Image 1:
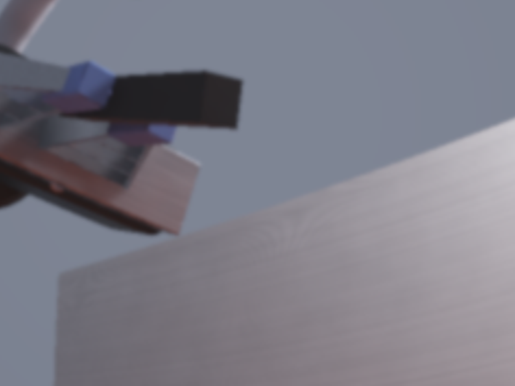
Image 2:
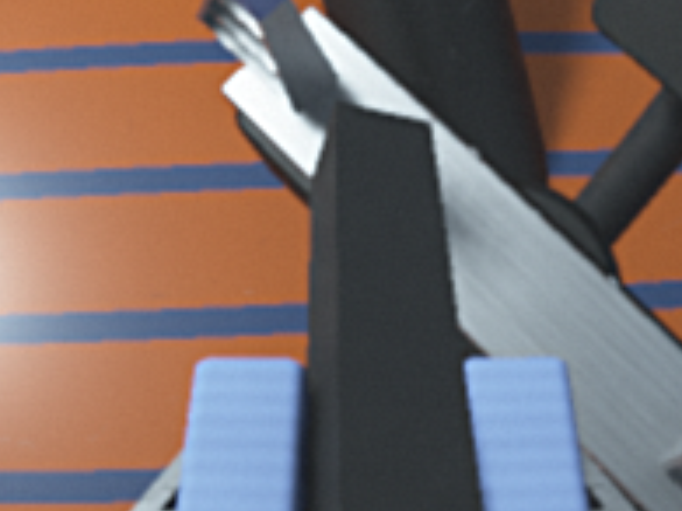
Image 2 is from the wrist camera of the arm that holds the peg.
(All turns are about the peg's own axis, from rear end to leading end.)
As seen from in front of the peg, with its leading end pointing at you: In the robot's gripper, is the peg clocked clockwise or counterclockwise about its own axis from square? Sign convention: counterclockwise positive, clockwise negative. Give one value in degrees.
16.9
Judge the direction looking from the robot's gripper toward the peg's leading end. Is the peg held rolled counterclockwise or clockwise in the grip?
Clockwise
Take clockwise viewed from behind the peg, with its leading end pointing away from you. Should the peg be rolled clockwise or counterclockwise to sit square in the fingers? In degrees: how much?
16.9° counterclockwise
